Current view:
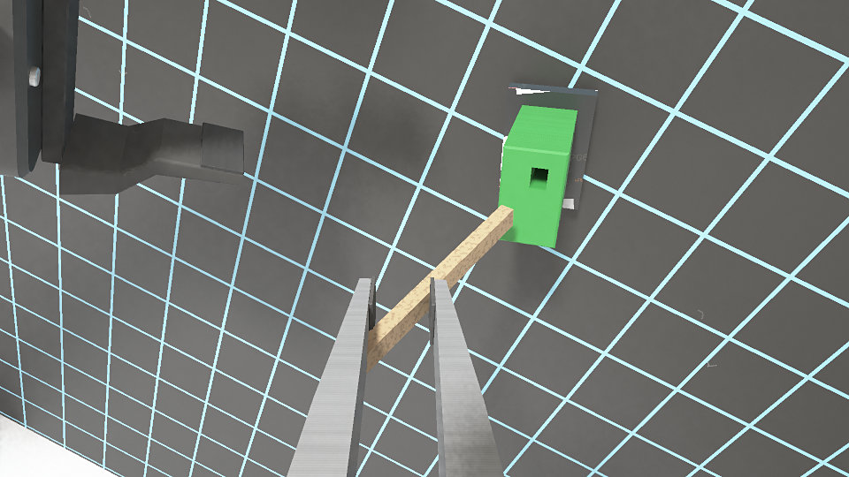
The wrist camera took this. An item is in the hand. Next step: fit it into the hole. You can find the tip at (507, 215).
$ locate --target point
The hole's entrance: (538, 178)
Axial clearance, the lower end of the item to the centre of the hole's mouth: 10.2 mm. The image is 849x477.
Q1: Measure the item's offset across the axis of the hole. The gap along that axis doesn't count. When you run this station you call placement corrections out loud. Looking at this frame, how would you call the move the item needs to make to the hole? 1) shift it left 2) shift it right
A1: 2
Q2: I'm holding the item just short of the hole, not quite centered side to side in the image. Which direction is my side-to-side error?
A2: Leftward.
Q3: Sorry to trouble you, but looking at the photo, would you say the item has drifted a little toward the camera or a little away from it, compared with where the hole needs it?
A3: away
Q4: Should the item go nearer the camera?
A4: Yes
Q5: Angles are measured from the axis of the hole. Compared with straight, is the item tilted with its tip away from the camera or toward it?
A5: It's tilted with its tip toward the camera.
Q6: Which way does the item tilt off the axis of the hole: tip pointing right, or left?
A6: Right
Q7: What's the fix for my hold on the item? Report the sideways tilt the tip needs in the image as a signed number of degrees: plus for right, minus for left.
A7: -20°
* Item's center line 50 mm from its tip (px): (421, 299)
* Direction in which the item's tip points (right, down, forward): [0.62, -0.55, 0.56]
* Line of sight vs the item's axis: 48 degrees
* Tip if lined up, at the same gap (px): (535, 190)
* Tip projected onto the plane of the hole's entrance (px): (511, 202)
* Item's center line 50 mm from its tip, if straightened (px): (479, 294)
